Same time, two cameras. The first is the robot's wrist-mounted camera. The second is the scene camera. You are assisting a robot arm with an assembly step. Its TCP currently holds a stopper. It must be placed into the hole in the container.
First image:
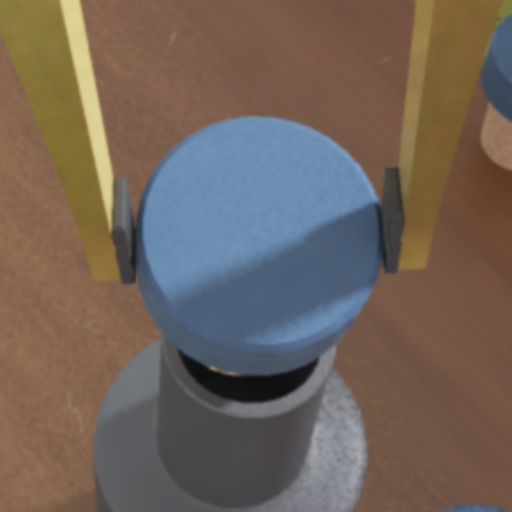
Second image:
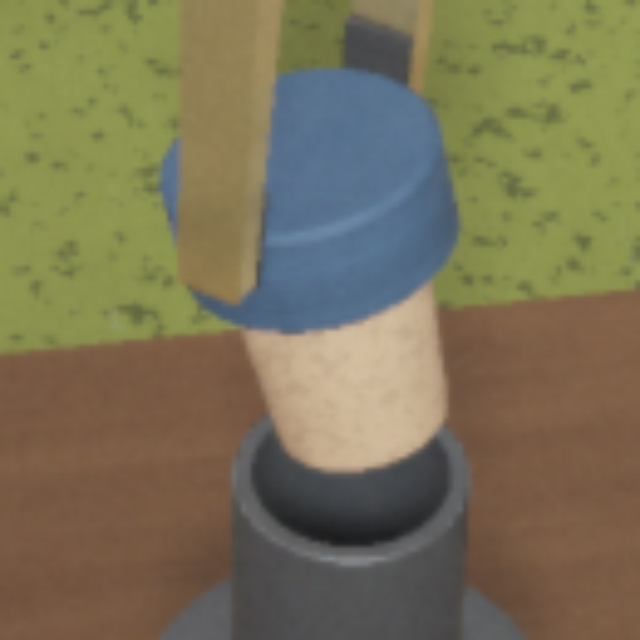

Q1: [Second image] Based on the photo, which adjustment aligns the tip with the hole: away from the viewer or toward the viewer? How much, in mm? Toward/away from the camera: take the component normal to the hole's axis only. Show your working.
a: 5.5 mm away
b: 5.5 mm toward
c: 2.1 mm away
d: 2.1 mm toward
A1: The second image: tip at [362, 413], hole at [351, 473]
The first image: tip at [239, 310], hole at [249, 336]
Let g be the gap along the axis, d the offset away from the second image's camera, and s the offset to the right in the second image
s ≈ 1.2 mm
In the second image it looks 7.5 mm out along the axis: 0.69 g + 0.73 d = 7.5
In the first image it looks 3.9 mm out along the axis: 0.48 g - 0.53 d + 0.7 s = 3.9
Solving: g = 8.7 mm, d = 2.1 mm
So: d
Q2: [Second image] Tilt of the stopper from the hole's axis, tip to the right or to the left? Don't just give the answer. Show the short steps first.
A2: Tip at [362, 413]
30 mm back along its center line: [316, 224]
If it were straight, that would be at [367, 240]
The difference has a component of 51.9 px to the left
At about 8.3 px/mm, that's 51.9 / 8.3 = 6.3 mm
Its tail end leans asin(6.3 / 30) = 12° that way, so its tip points to the right
So: right
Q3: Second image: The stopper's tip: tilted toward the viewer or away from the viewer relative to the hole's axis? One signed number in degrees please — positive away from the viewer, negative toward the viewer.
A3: -6
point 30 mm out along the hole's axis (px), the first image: [265, 243]
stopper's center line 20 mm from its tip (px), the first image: [249, 275]
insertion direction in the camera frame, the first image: [-0.08, 0.55, 0.83]
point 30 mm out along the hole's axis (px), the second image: [356, 303]
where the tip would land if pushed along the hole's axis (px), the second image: [360, 461]
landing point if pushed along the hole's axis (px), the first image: [235, 335]
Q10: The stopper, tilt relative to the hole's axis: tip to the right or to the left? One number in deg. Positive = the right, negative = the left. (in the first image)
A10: -2
